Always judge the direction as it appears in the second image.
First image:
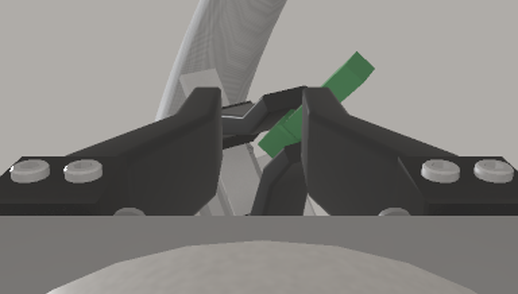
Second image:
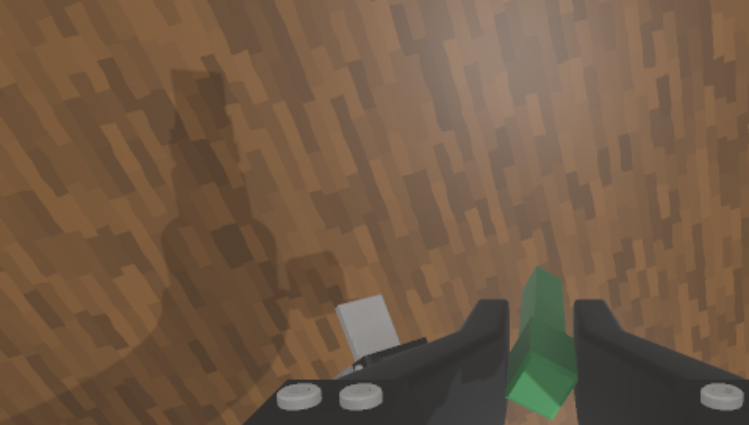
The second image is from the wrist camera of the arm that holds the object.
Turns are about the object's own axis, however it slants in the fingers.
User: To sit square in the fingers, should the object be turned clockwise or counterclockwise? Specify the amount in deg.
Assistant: 29.4° counterclockwise
